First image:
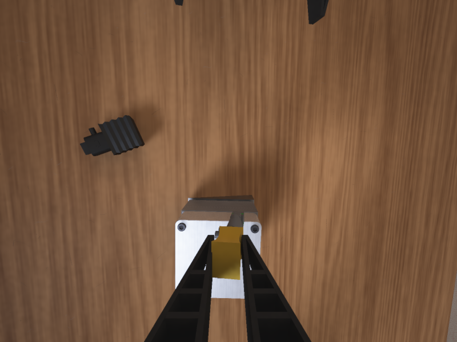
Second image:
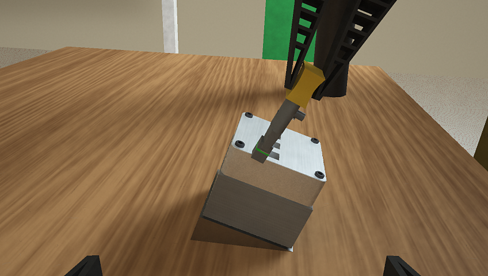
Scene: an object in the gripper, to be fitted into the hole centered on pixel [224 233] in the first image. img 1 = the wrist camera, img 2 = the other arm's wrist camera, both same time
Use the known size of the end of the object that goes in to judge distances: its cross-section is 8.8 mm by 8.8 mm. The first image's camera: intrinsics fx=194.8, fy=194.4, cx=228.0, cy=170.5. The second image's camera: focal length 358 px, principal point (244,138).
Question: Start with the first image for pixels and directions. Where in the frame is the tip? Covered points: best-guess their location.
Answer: (238,216)
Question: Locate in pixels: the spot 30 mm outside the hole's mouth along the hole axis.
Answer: (223,253)
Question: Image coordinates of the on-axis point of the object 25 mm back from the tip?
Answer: (235,227)
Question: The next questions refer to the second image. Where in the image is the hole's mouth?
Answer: (272,154)
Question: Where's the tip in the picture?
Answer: (257,157)
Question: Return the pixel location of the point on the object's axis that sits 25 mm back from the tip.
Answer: (277,127)
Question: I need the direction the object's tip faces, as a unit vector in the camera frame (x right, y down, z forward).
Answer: [-0.46, 0.76, 0.45]
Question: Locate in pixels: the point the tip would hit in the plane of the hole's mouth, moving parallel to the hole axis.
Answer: (256,159)
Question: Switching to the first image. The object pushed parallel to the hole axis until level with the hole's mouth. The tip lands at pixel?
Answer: (238,215)
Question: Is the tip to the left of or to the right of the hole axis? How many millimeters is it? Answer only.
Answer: 11.5 mm right
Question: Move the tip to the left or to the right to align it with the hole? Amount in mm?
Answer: 11.5 mm left
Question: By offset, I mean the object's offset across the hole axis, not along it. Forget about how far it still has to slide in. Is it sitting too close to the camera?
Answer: Yes
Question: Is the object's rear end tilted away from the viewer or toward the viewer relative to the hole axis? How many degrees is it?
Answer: 3° toward
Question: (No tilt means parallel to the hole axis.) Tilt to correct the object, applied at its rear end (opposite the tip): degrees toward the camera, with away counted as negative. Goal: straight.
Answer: -3°
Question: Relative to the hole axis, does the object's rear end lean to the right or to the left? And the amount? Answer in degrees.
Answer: 8° left
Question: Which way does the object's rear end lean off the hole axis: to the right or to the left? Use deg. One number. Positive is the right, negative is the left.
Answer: -8
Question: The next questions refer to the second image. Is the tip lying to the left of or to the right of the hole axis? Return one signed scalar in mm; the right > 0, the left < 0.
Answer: -8.5
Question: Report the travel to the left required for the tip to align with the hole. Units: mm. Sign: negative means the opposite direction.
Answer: -8.5
